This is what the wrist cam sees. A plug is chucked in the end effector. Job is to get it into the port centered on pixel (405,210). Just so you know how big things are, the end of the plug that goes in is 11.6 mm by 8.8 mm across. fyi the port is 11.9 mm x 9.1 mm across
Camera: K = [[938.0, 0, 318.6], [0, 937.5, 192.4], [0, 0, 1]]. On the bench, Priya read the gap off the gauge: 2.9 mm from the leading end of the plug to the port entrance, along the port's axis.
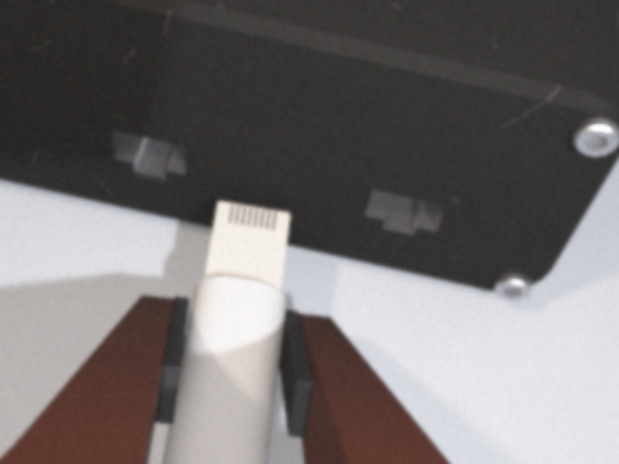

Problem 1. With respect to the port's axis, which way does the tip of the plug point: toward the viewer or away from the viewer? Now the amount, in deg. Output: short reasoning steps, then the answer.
If it were straight, the plug would be seen about 53° from end-on
It's seen about 56° from end-on
Its rear end leans 56 - 53 = 3° away from the viewer, so its tip points toward the viewer
So: 3 degrees toward
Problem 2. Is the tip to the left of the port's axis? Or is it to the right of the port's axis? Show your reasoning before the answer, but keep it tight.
Tip at [252, 217], port at [405, 210]
Gap along the axis ≈ 2.9 mm
Pushed straight in, it lands at [255, 203]
Its miss has a component of 147.4 px to the left
Scale that way ≈ 6.13 px/mm
Offset = 147.4 / 6.13 = 24.0 mm
So: left
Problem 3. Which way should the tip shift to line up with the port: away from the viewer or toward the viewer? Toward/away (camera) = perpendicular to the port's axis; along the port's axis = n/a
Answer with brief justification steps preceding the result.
Tip at [252, 217], port at [405, 210]
Gap along the axis ≈ 2.9 mm
Pushed straight in, it lands at [255, 203]
Its miss has a component of 24.1 px away from the viewer
Scale that way ≈ 3.86 px/mm
Offset = 24.1 / 3.86 = 6.2 mm
So: toward
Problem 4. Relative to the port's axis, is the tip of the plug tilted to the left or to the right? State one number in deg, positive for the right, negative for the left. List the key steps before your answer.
Tip at [252, 217]
30 mm back along its center line: [226, 387]
If it were straight, that would be at [207, 378]
The difference has a component of 19.6 px to the right
At about 6.93 px/mm, that's 19.6 / 6.93 = 2.8 mm
Its rear end leans asin(2.8 / 30) = 5° that way, so its tip points to the left
So: -5
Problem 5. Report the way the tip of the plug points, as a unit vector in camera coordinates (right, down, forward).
[0.08, -0.81, 0.58]
